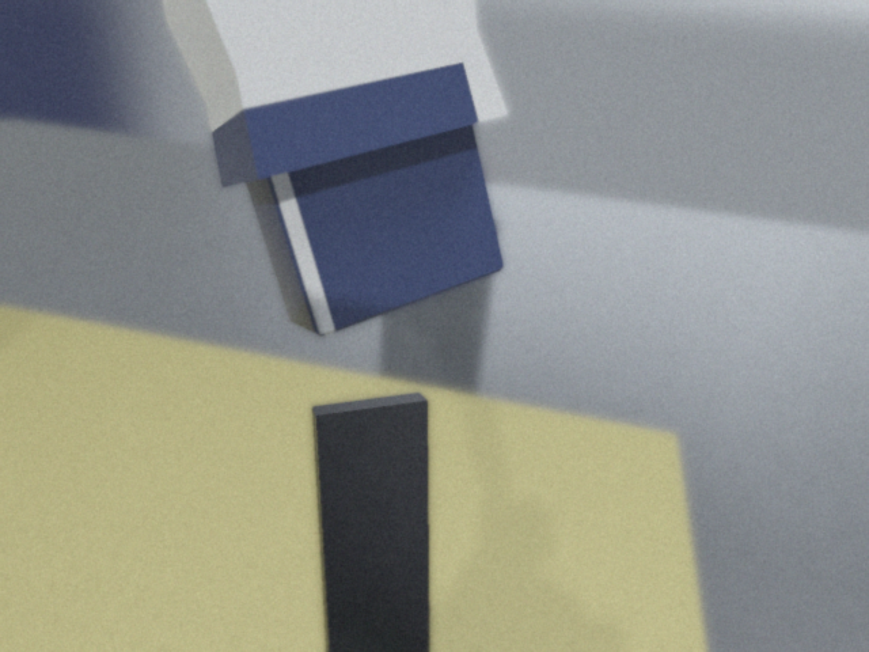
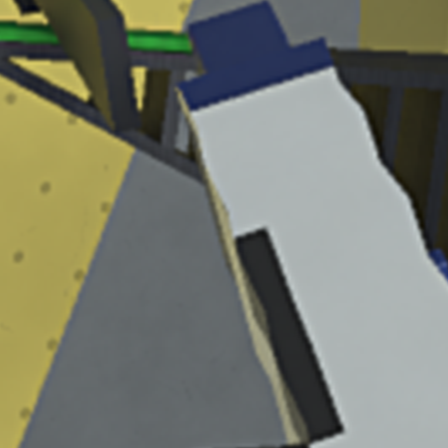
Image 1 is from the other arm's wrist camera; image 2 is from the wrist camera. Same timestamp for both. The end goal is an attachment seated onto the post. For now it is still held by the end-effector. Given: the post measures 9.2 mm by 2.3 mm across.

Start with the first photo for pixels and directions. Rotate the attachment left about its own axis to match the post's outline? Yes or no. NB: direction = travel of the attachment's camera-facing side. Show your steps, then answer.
Across its leading end, its midline runs from [302, 332] to [482, 267]
Matched to the post, that would run from [299, 329] to [489, 268]
So it's rolled about 8° right
Answer: yes

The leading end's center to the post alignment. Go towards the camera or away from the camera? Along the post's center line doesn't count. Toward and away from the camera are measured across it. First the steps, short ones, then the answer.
The first photo: leading end at [398, 297], post at [370, 402]
The second photo: leading end at [246, 86], post at [119, 74]
Let g be the gap along the axis, d the offset away from the first photo's camera, and s the offset to the right in the first photo
s ≈ 2.2 mm
In the first photo it looks 6.8 mm out along the axis: 0.93 g + 0.36 d - 0.01 s = 6.8
In the second photo it looks 7.3 mm across the axis (right is positive): -0.77 d + 0.63 s = 7.3
Solving: g = 10.3 mm, d = -7.7 mm
Answer: away

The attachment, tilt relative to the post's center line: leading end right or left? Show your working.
Leading end at [398, 297]
10 mm back along its center line: [357, 144]
If it were straight, that would be at [395, 140]
The difference has a component of 38.2 px left
At about 16.22 px/mm, that's 38.2 / 16.22 = 2.4 mm
Its rear end leans asin(2.4 / 10) = 14° that way, so its leading end points right
Answer: right

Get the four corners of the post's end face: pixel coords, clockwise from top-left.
[310, 405], [420, 391], [429, 400], [315, 415]

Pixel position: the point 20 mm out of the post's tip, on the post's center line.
[362, 145]

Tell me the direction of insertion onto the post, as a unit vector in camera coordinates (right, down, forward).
[0.01, 0.97, 0.25]

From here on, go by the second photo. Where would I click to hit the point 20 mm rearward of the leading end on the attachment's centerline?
[310, 237]

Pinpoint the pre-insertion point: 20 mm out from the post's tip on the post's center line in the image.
[169, 150]

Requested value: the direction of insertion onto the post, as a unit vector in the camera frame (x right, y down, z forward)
[-0.25, -0.08, 0.97]

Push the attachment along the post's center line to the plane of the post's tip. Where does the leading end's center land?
[216, 52]

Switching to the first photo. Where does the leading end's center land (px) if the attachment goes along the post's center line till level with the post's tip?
[401, 441]
